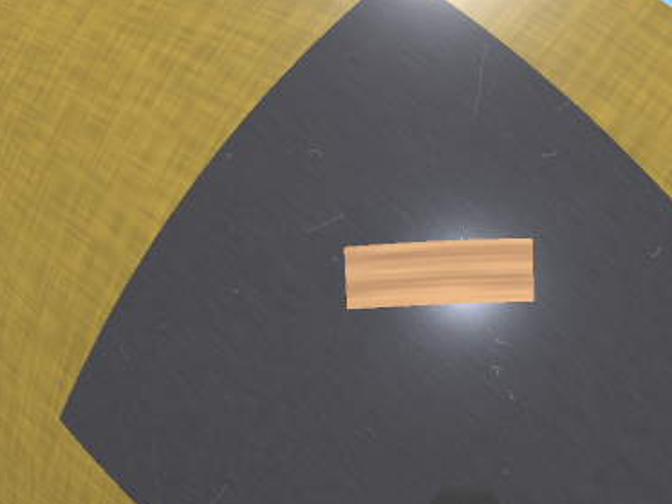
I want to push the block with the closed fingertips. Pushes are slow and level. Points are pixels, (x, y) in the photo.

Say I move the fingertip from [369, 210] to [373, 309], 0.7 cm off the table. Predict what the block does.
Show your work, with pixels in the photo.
In the photo, it goes mostly down.
The center of mass is at [439, 273].
The push's line passes left of the center of mass.
Pushing down, left of the center of mass, turns it counterclockwise.
Answer: It slides, and turns counterclockwise by about 35° (seen from above).
